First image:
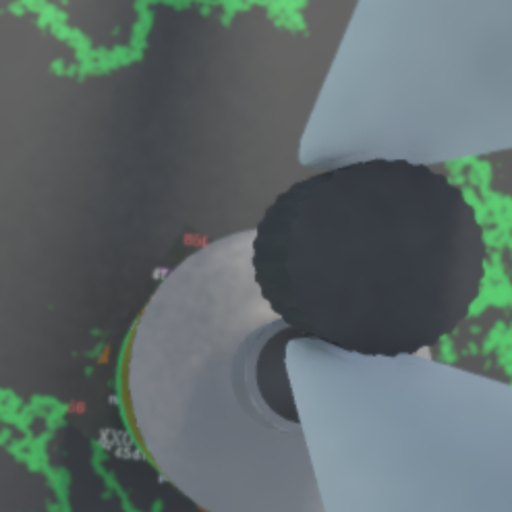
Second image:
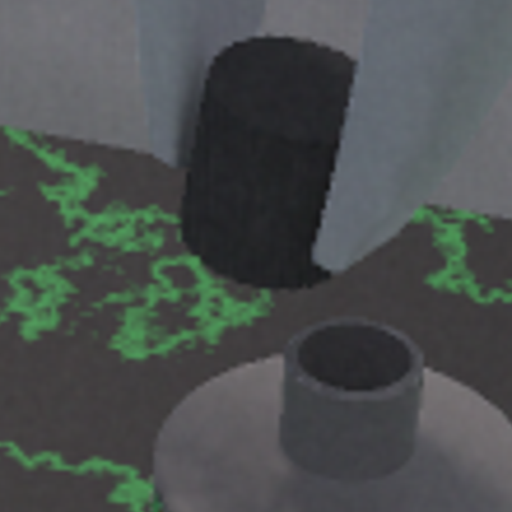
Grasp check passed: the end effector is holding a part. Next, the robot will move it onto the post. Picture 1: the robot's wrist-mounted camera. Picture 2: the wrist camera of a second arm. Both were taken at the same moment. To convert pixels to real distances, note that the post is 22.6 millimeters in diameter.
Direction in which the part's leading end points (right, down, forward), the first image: [0.02, -0.05, 1.00]
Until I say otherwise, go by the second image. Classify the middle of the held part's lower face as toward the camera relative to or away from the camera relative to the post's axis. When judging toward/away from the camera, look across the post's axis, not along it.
Away
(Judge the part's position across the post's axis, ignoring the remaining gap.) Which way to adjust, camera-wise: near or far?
Near.
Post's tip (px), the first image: (305, 373)
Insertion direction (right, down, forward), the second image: [-0.08, 0.86, 0.50]
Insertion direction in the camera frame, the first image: [0.01, 0.12, 0.99]
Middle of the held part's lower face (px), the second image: (265, 233)
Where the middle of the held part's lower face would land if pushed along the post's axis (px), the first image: (313, 267)
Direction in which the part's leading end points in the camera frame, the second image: [-0.21, 0.79, 0.58]
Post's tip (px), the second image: (354, 356)
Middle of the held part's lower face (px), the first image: (333, 255)
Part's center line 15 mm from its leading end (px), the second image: (282, 159)
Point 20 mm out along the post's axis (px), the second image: (364, 251)
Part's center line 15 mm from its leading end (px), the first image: (358, 256)
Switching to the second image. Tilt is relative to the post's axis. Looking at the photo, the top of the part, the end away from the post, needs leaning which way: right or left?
left
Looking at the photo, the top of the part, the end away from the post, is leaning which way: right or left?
right
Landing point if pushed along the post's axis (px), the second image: (260, 306)
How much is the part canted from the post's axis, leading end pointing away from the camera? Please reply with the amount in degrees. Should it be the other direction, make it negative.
5.9
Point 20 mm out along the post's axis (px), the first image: (334, 370)
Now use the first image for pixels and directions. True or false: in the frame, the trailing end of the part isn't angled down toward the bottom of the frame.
False
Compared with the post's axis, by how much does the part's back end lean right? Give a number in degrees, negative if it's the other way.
-0.9
